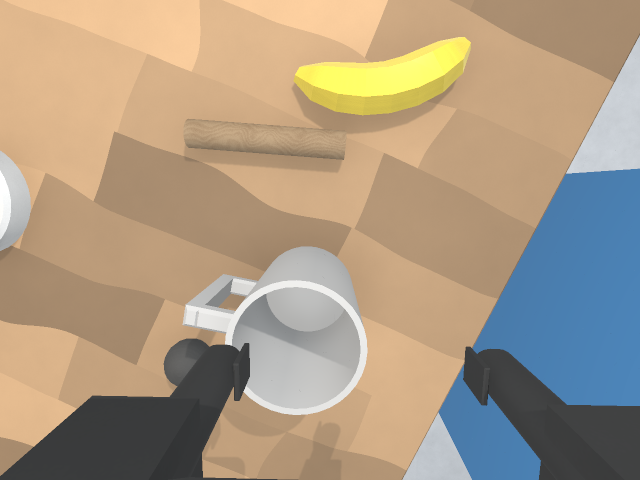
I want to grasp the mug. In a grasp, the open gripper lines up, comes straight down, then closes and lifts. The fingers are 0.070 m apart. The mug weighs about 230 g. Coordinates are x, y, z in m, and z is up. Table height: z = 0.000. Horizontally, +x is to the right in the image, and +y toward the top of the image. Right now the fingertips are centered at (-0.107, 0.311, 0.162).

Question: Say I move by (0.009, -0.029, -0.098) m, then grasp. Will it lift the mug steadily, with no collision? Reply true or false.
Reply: true

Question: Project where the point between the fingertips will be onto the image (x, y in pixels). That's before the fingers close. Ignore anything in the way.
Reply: (356, 326)

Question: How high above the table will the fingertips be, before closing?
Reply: 0.063 m

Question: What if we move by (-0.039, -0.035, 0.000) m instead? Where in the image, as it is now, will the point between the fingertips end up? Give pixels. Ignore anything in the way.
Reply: (240, 453)

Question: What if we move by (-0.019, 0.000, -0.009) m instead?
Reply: (300, 348)

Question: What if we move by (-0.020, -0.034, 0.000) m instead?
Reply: (295, 452)

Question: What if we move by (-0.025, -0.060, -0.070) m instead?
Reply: (299, 399)
